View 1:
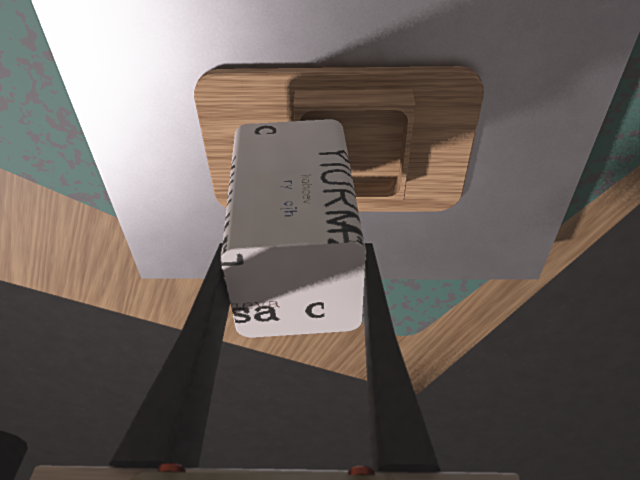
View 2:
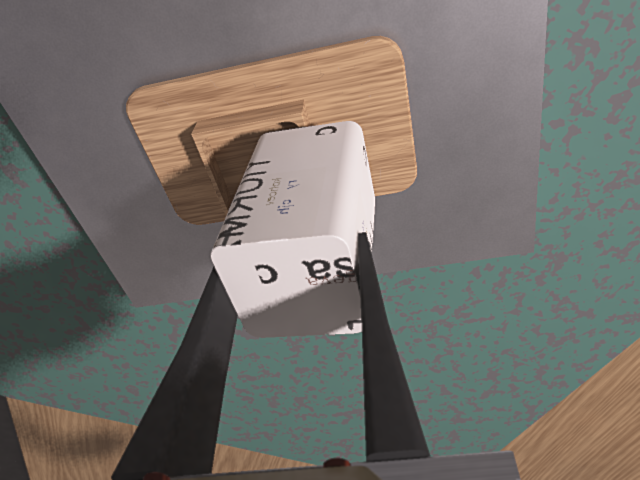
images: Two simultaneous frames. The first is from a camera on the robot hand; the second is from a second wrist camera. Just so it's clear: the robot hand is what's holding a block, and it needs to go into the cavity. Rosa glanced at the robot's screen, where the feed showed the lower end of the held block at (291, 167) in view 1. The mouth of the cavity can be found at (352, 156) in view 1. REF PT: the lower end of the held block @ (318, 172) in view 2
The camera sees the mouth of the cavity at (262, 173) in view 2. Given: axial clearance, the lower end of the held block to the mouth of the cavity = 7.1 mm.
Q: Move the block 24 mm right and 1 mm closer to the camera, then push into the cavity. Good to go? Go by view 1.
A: Not yet. Tilt the block's rear end 5° left, pivoting on its tip. Then make that move, and guide it straight in.
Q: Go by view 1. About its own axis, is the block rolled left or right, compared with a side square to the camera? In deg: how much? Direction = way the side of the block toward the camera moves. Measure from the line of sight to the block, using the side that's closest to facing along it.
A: Left, 2°
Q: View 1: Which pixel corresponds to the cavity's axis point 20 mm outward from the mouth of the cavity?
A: (354, 187)
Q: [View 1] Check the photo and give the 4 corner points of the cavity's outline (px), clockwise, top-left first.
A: (299, 110), (409, 109), (399, 196), (303, 197)
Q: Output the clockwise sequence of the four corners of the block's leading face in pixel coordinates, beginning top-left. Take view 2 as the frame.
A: (255, 134), (360, 118), (376, 207), (283, 217)
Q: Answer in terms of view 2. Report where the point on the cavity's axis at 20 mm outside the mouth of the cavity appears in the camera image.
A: (256, 201)
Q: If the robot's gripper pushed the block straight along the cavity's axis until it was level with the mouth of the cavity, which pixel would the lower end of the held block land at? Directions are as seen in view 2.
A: (319, 163)
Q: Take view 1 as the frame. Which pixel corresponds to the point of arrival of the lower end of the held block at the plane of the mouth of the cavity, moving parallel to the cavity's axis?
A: (293, 156)
